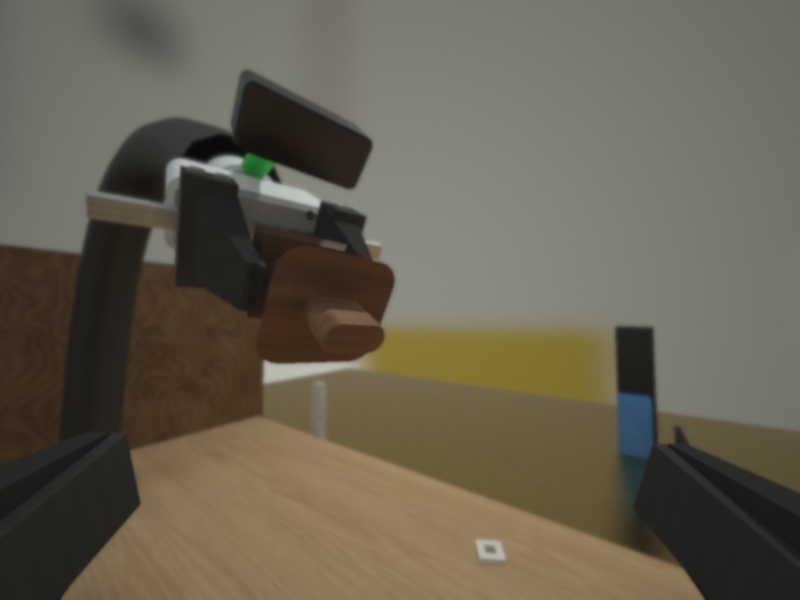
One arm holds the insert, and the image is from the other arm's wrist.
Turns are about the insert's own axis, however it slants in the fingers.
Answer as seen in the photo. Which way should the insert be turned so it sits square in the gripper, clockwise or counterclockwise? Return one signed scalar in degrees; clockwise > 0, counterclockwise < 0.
-4
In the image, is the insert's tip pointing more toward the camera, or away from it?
Toward
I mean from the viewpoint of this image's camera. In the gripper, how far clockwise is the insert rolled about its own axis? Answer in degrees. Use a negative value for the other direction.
4
